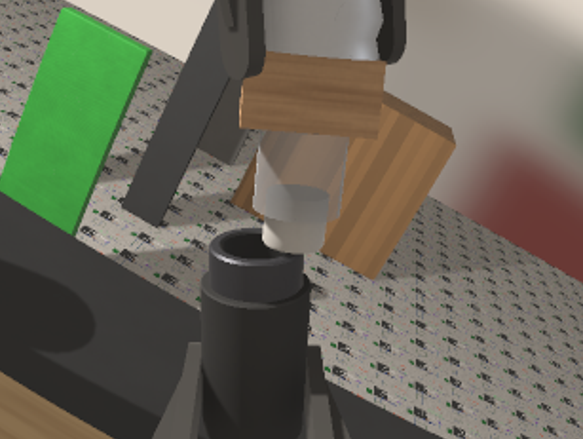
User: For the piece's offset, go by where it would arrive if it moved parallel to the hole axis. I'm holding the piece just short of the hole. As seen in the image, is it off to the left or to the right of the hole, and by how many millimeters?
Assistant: To the right, 6.0 mm
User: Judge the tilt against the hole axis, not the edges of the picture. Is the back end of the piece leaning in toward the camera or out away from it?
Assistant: away
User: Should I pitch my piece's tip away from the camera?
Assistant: Yes.
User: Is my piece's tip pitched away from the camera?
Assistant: No.
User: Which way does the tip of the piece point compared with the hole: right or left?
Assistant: Left
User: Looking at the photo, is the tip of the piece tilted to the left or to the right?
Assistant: To the left.
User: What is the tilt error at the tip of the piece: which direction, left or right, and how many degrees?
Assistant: Left, 4°
